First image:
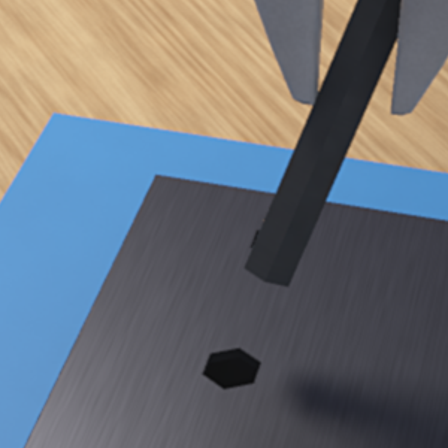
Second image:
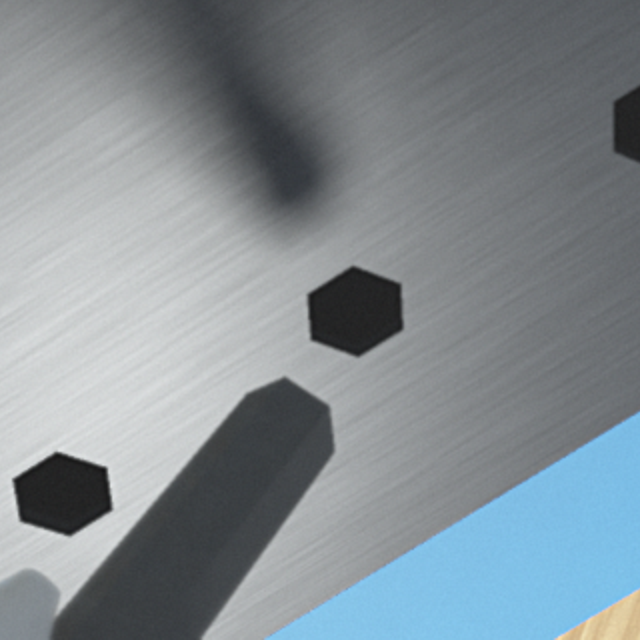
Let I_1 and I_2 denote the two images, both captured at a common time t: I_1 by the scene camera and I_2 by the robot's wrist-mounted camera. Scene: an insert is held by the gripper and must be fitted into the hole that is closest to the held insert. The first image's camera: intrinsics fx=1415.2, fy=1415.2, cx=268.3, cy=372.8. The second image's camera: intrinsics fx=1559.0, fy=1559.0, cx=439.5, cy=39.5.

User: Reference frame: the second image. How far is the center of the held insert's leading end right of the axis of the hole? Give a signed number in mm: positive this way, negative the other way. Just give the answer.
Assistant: -8.9
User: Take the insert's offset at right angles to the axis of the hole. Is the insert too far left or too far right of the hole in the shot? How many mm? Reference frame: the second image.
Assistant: Left, 8.9 mm
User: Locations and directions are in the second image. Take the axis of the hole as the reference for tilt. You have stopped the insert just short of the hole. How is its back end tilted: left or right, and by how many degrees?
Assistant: Left, 29.1°
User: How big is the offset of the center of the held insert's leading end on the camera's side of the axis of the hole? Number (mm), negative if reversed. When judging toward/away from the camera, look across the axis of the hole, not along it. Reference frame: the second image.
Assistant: 1.9
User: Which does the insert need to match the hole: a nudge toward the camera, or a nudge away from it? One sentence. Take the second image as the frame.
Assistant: It needs a nudge away from the camera.
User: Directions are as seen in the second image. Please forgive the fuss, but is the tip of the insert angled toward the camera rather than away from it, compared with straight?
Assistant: No
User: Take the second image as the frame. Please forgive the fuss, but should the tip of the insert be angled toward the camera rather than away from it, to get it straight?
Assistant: Yes
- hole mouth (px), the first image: [231, 368]
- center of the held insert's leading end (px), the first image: [267, 273]
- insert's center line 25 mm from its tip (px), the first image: [315, 161]
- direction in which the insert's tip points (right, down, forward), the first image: [-0.38, 0.85, 0.38]
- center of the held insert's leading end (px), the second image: [290, 422]
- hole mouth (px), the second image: [355, 312]
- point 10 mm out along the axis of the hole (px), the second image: [364, 360]
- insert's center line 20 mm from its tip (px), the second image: [197, 541]
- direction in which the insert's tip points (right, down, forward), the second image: [0.35, -0.35, 0.87]
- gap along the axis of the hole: 21.6 mm
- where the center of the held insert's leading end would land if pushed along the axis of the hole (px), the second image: [279, 310]
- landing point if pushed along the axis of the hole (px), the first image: [266, 350]
